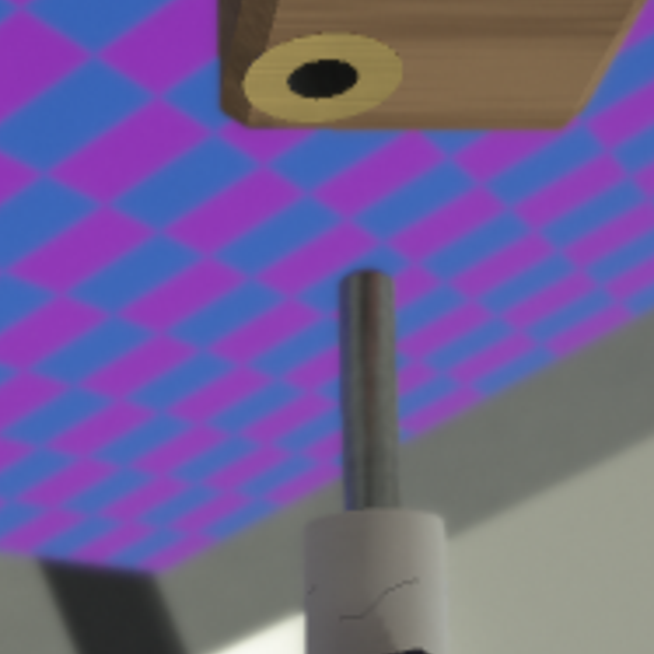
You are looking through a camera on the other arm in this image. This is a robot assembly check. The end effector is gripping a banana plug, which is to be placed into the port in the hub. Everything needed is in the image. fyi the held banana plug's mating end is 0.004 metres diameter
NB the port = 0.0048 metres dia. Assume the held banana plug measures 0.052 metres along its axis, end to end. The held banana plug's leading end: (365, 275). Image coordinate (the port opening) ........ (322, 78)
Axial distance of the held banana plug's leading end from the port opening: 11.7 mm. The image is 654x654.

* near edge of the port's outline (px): (321, 59)
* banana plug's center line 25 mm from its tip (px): (375, 625)
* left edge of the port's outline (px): (287, 82)
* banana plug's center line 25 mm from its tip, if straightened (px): (380, 615)
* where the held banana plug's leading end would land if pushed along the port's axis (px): (358, 127)

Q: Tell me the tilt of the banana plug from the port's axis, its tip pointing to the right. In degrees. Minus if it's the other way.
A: 1

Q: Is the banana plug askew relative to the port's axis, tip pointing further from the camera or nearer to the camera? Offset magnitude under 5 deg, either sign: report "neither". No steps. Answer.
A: nearer

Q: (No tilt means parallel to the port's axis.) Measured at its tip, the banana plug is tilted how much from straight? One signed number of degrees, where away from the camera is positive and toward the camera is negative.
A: -6°

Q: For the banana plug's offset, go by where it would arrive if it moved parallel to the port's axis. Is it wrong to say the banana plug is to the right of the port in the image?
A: No

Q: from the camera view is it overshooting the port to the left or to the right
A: to the right

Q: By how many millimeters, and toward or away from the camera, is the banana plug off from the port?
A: 6.7 mm away from the camera.
